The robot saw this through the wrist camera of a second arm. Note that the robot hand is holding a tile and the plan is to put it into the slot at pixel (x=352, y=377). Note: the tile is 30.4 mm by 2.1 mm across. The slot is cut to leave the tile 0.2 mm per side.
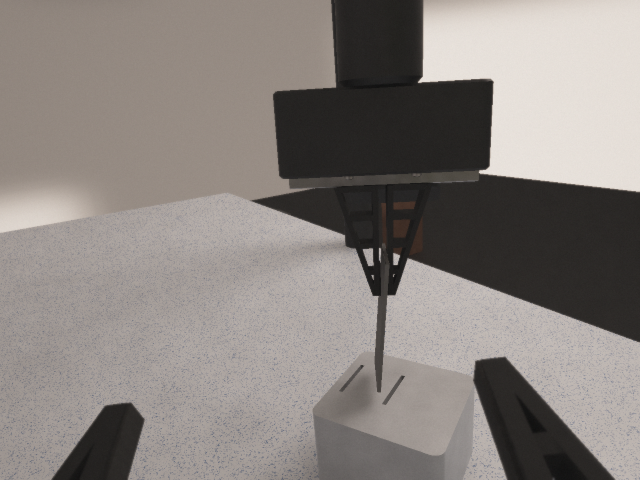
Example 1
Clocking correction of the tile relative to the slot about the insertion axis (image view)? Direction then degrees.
CW 27 deg

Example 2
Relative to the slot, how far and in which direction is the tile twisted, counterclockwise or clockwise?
It's twisted 27° counterclockwise.

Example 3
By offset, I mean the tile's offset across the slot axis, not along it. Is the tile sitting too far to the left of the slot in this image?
No

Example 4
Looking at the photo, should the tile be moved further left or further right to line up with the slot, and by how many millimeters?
Further left, 15.7 mm

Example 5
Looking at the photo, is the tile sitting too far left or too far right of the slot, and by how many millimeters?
Too far right, 15.7 mm

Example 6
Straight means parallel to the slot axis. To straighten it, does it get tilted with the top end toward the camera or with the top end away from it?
Top away

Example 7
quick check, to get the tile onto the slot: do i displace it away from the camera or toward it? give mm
away from the camera, 8.0 mm

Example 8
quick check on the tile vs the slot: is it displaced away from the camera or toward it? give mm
toward the camera, 8.0 mm

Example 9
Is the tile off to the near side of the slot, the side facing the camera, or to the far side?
near

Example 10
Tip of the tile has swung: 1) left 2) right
1

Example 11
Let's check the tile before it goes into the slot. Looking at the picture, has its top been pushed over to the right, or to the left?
Right

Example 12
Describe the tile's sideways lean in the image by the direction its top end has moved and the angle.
Right, 5°
